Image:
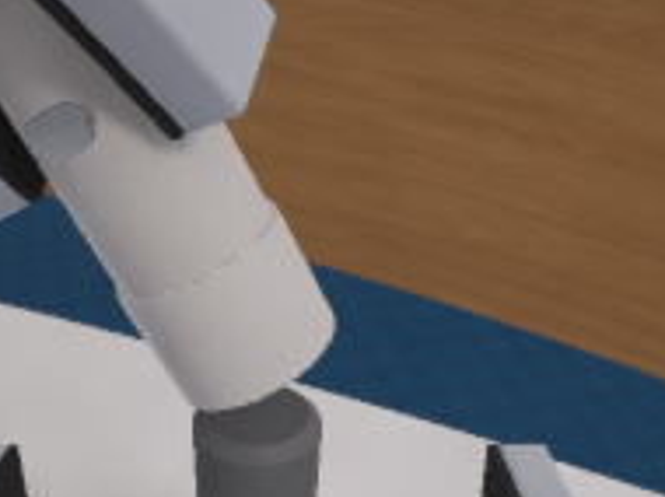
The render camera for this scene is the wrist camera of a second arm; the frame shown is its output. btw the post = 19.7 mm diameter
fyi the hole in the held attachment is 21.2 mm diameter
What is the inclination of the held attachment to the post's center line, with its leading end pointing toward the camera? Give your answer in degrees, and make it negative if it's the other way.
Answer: 5

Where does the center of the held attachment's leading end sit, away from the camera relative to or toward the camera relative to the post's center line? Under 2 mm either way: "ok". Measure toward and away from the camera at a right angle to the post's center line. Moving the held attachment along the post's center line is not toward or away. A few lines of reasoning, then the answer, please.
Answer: Leading end at [257, 355], post at [257, 411]
Gap along the axis ≈ 6.6 mm
Pushed straight on, it lands at [257, 390]
Its miss has a component of 21.2 px away from the camera
Scale that way ≈ 4.07 px/mm
Offset = 21.2 / 4.07 = 5.2 mm
=> Away

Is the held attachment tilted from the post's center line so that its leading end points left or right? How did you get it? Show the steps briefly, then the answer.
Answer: Leading end at [257, 355]
50 mm back along its center line: [82, 59]
If it were straight, that would be at [264, 18]
The difference has a component of 187.4 px left
At about 8.11 px/mm, that's 187.4 / 8.11 = 23.1 mm
Its upper end leans asin(23.1 / 50) = 28° that way, so its leading end points right
=> Right
